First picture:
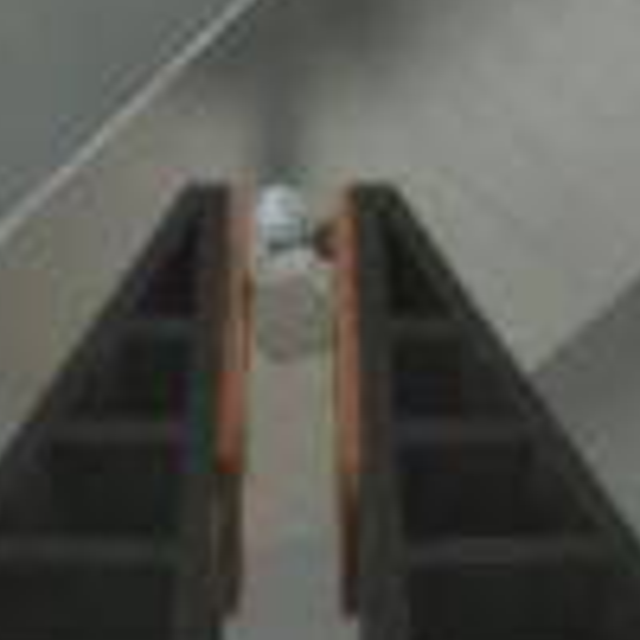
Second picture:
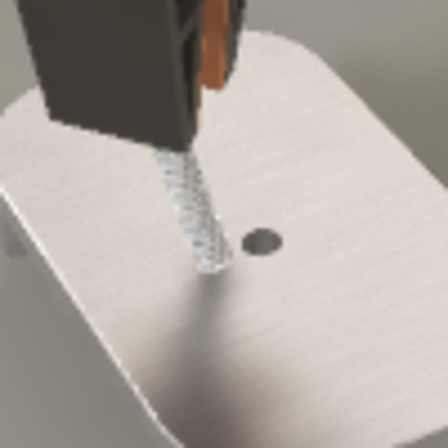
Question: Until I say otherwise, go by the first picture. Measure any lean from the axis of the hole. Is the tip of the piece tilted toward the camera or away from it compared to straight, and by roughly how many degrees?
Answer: Away from the camera, 15°
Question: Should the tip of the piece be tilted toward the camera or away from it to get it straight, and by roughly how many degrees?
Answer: Toward the camera, 15°
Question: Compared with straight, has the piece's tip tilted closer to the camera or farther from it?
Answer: Farther from the camera.
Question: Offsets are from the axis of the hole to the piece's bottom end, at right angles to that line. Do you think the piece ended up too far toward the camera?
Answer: Yes
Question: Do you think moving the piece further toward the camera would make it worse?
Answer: Yes
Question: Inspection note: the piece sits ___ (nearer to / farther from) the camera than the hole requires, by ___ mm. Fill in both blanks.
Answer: Nearer to, 4.4 mm
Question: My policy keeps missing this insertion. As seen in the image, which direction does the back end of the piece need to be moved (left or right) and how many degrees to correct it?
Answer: Left, 2 degrees
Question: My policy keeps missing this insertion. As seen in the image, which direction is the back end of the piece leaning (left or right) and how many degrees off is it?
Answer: Right, 2 degrees
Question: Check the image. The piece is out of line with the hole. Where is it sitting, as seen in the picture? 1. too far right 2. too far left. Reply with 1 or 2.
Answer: 2
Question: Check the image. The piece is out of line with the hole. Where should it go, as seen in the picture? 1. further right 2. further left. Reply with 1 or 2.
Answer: 1
